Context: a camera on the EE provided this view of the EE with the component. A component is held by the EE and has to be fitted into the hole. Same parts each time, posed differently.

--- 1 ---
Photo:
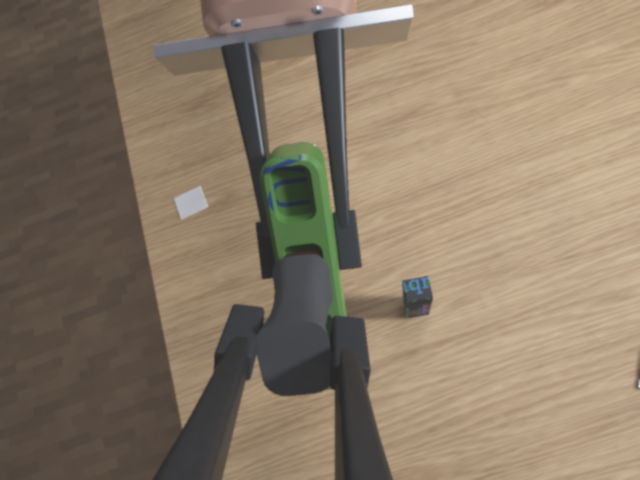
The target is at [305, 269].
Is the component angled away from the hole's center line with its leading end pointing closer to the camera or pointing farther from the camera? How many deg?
0°
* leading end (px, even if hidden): [304, 276]
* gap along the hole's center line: 6 mm

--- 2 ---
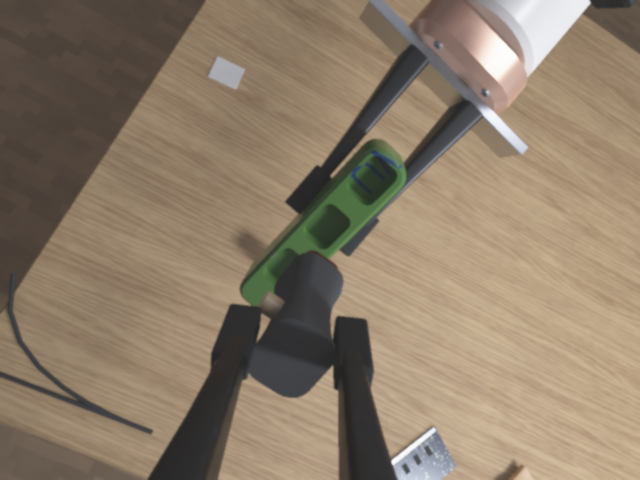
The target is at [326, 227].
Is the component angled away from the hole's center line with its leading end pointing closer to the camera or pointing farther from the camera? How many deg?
0°
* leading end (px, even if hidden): [310, 276]
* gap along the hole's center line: 51 mm

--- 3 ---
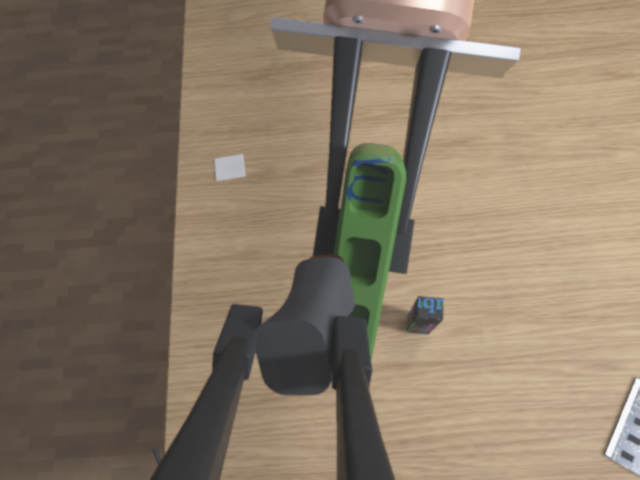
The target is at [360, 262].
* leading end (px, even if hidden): [328, 279]
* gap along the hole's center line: 20 mm

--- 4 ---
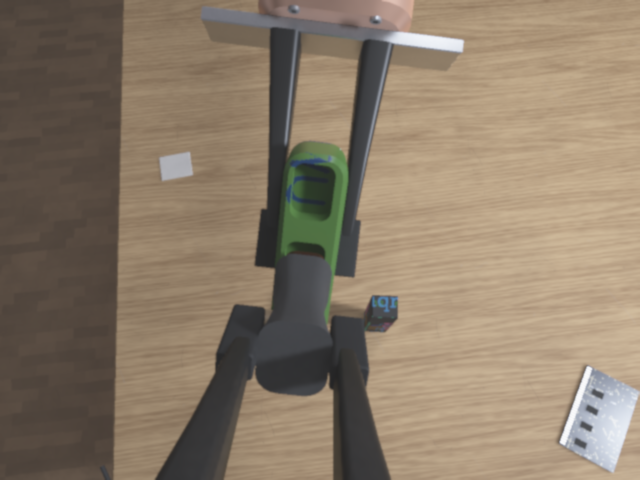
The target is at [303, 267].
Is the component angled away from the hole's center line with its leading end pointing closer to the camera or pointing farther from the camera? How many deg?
0°
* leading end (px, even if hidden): [302, 275]
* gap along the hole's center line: 7 mm

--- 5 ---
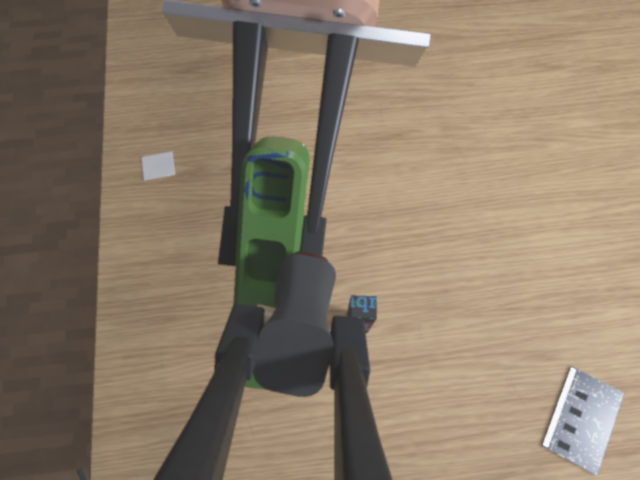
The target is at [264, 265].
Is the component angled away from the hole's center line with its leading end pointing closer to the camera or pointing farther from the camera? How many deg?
0°
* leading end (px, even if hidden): [306, 276]
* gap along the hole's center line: 3 mm

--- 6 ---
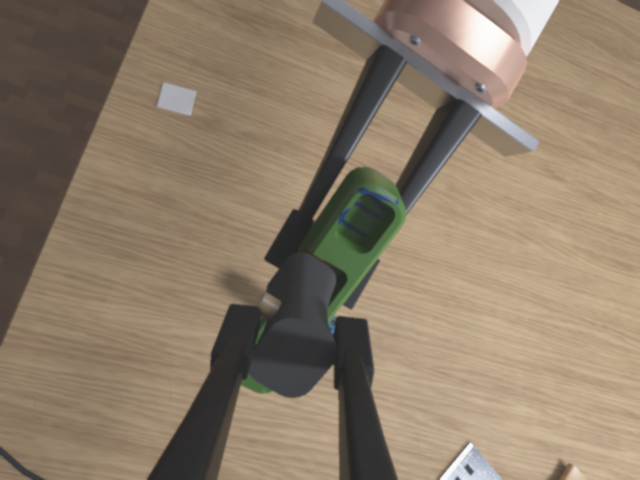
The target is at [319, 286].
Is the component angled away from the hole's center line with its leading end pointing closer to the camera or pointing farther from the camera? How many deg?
2° farther
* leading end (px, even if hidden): [302, 276]
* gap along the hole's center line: 0 mm

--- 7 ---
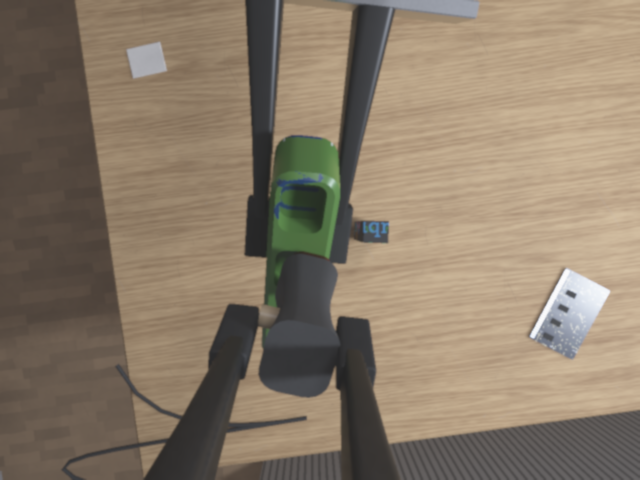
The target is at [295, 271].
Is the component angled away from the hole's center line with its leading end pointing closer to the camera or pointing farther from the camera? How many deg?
20° farther
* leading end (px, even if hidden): [307, 276]
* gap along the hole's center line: 4 mm

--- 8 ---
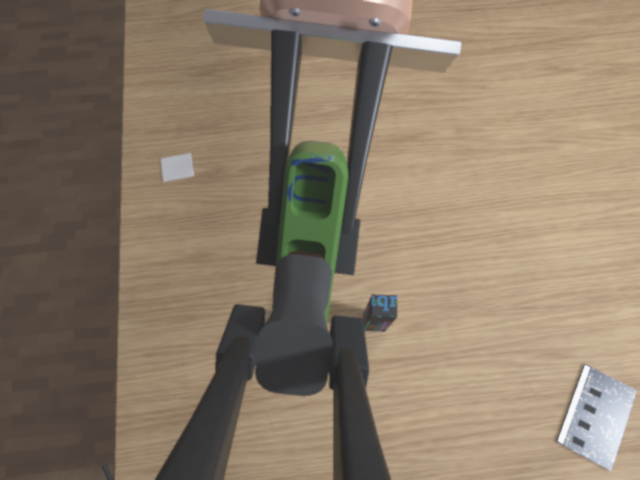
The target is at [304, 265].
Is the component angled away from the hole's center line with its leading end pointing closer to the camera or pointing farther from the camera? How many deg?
0°
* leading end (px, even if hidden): [303, 276]
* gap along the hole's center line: 10 mm
